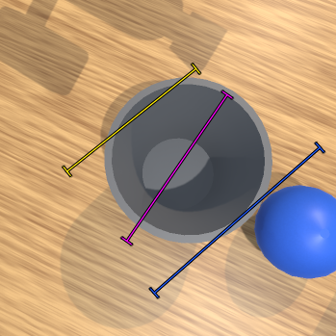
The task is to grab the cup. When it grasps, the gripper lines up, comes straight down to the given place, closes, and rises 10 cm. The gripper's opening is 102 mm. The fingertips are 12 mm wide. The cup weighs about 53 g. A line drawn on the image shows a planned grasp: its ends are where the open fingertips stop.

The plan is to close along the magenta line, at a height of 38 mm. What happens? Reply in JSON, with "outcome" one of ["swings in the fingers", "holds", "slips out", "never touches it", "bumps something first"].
{"outcome": "holds"}
